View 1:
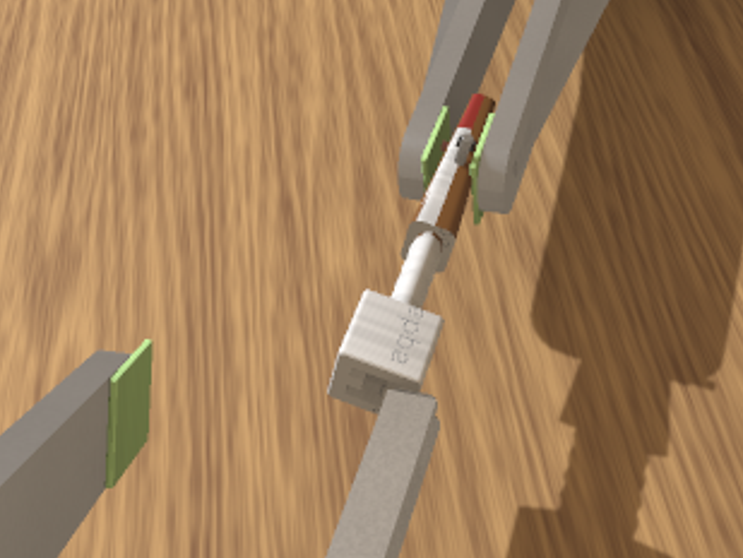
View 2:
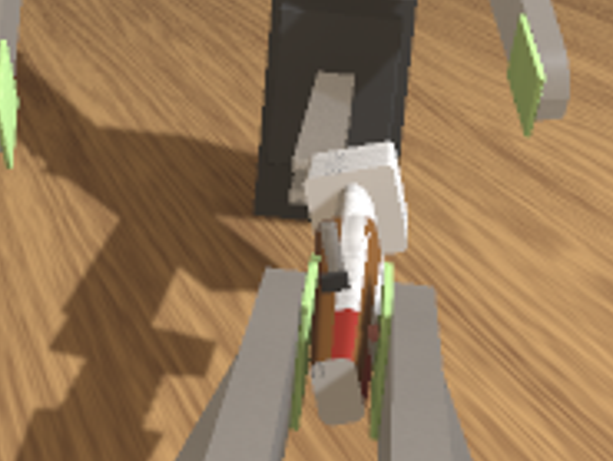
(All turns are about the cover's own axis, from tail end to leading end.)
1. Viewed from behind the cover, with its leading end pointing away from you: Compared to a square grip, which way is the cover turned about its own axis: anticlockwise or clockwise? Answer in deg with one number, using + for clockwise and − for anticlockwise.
-17
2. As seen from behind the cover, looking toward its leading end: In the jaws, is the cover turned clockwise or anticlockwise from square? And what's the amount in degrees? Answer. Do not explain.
anticlockwise, 17°
